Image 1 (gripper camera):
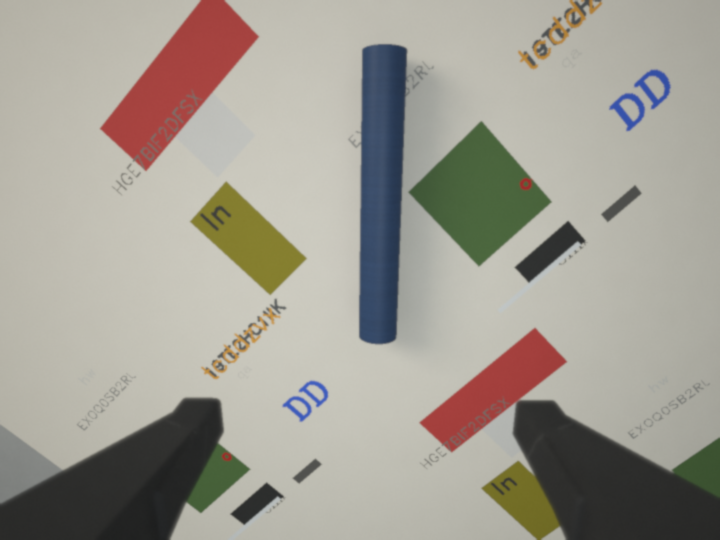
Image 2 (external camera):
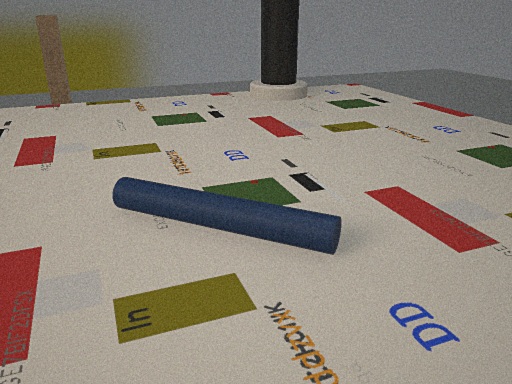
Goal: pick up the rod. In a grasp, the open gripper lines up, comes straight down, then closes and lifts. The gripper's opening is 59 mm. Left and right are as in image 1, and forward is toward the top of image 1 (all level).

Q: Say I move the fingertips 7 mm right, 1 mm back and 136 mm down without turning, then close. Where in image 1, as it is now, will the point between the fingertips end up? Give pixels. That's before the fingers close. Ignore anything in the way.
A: (381, 261)

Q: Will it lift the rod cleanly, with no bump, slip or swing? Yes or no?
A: No

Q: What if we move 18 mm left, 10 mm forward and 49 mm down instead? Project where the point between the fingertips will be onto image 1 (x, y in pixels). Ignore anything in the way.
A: (311, 294)

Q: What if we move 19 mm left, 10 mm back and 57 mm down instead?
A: (313, 341)

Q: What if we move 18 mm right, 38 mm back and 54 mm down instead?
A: (417, 418)

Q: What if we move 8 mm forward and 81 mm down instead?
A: (367, 273)
